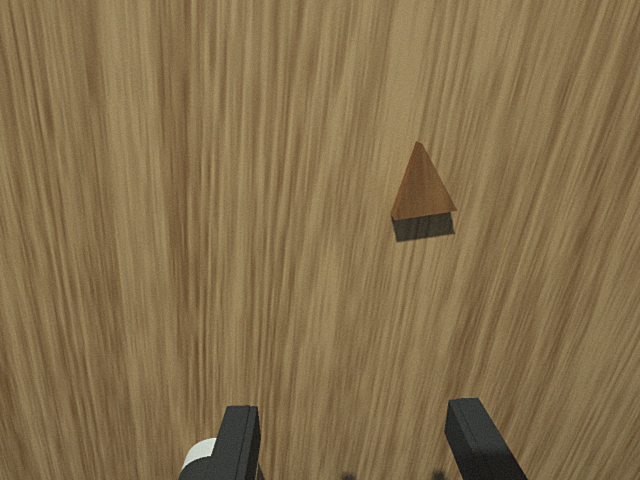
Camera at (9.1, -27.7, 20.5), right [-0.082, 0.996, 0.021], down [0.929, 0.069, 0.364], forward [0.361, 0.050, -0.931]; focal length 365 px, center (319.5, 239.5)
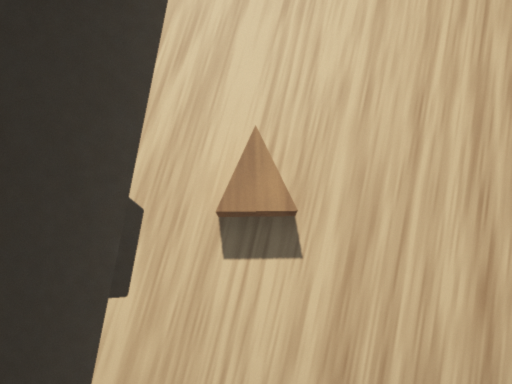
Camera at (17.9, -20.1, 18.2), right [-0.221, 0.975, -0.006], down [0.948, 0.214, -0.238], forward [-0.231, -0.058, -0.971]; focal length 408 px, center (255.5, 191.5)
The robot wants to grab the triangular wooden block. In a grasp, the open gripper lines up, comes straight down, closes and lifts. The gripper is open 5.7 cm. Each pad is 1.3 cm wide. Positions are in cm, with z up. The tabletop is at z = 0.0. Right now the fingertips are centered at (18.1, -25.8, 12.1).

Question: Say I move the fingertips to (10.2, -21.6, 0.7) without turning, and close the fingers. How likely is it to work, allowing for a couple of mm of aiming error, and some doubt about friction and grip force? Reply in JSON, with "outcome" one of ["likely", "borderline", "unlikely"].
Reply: {"outcome": "borderline"}

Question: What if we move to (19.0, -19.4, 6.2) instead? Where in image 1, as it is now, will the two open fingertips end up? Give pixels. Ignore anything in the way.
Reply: (409, 338) and (529, 334)

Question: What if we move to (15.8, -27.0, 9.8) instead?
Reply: (234, 312) and (401, 307)

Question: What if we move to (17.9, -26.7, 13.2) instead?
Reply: (221, 445) and (428, 438)

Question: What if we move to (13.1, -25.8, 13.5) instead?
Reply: (256, 301) and (512, 294)
